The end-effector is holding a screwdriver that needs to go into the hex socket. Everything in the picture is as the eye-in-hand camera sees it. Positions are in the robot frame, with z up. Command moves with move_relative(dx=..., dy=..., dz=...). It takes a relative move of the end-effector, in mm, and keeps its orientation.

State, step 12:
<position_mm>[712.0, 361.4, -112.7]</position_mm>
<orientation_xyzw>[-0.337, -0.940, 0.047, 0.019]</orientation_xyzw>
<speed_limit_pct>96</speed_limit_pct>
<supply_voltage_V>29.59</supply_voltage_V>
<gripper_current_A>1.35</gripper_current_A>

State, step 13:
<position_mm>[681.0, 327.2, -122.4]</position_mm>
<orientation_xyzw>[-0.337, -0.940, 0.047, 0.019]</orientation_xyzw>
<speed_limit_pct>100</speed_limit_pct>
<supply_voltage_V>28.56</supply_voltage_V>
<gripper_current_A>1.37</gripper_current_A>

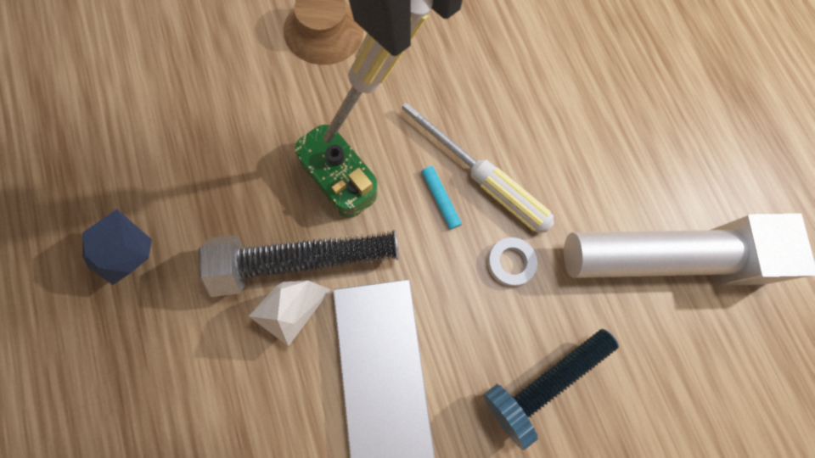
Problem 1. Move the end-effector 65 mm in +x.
move_relative(dx=65.0, dy=0.0, dz=0.0)
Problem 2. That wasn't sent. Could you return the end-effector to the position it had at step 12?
move_relative(dx=31.0, dy=34.2, dz=9.7)
